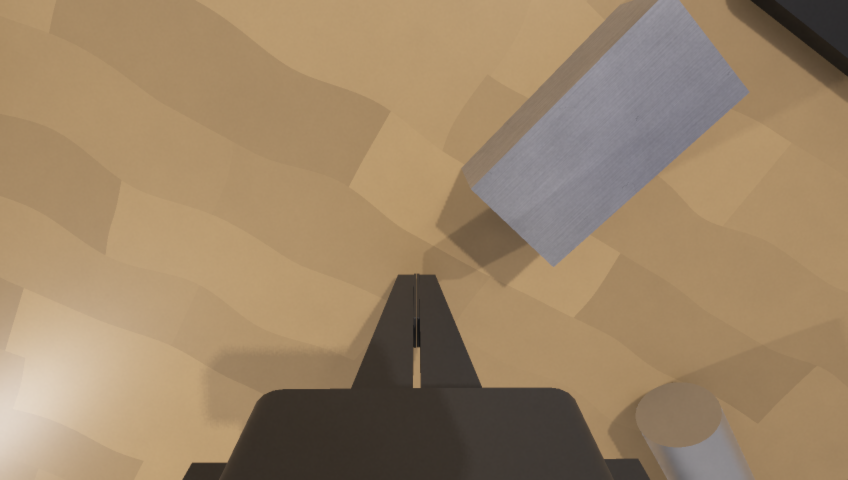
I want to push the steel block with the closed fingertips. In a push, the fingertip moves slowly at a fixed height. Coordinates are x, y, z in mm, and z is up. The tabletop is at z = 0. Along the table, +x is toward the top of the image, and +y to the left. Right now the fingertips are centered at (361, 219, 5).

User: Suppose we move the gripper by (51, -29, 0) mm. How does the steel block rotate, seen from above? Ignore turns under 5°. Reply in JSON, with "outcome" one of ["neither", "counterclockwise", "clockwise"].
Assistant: {"outcome": "clockwise"}

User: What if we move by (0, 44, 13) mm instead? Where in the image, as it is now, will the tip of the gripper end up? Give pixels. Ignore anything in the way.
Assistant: (291, 303)

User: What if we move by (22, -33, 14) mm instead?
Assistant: (514, 244)

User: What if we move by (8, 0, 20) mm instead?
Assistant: (416, 290)
